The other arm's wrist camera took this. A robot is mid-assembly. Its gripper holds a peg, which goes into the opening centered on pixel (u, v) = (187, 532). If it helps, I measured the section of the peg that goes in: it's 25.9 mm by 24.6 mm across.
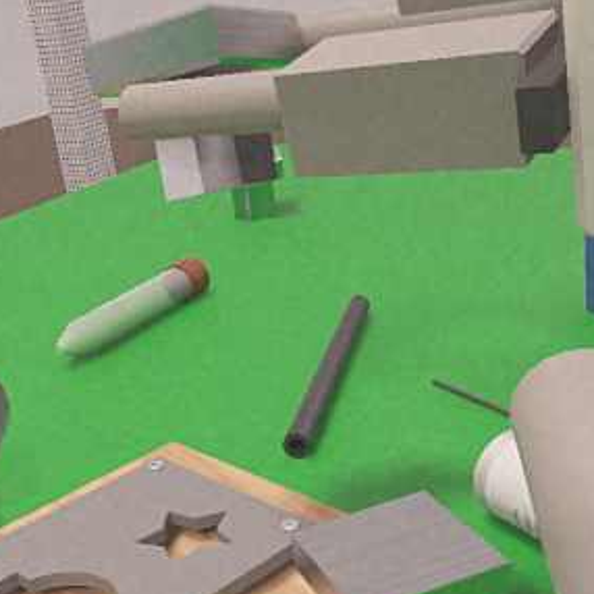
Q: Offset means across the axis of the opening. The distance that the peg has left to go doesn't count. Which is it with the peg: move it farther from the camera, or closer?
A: Move it closer to the camera, 3.8 mm.

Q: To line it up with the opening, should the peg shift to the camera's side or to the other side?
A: the camera's side

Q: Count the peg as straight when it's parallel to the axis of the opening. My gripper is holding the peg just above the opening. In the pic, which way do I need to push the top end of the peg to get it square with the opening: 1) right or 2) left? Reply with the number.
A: 1

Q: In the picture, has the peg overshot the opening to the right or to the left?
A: It has overshot to the right.

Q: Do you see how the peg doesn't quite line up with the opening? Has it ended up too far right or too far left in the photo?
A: It's ended up too far right.

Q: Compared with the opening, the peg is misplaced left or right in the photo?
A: Right

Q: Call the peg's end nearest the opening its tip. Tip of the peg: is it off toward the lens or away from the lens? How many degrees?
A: Toward the lens, 14°

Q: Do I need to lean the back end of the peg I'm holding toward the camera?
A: Yes.
